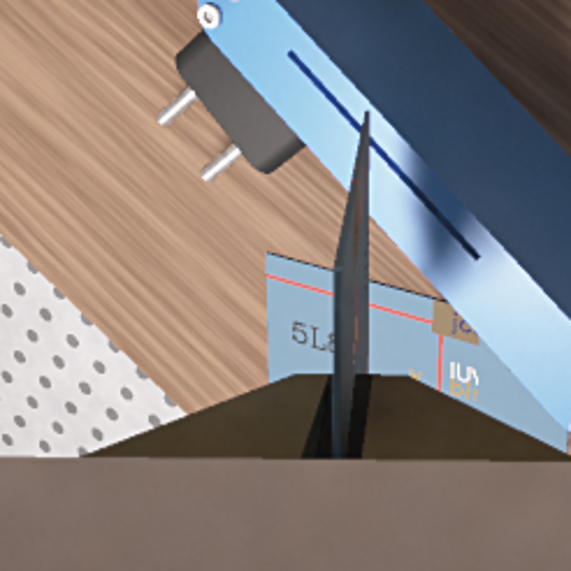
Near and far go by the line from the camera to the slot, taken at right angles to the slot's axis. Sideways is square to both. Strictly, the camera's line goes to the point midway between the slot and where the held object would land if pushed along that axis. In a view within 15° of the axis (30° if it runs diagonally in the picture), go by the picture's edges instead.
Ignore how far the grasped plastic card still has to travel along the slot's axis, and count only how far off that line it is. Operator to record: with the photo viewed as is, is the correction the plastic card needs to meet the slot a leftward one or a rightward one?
Leftward

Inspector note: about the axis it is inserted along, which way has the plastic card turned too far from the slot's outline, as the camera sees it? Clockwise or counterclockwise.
clockwise

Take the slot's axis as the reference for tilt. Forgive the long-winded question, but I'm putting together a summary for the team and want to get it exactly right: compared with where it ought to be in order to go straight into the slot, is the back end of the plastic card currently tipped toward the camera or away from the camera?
Toward

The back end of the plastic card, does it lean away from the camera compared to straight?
No

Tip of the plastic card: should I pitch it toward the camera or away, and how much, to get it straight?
Toward, 26°

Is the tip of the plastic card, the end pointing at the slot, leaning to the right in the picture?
No

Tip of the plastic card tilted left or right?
Left

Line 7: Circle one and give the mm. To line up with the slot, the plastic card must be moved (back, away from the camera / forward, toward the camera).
Forward, toward the camera, 9 mm

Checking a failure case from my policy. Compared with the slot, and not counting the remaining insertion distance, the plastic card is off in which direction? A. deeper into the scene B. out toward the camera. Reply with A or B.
A

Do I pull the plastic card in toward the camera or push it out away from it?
Pull it in toward the camera, 9 mm.
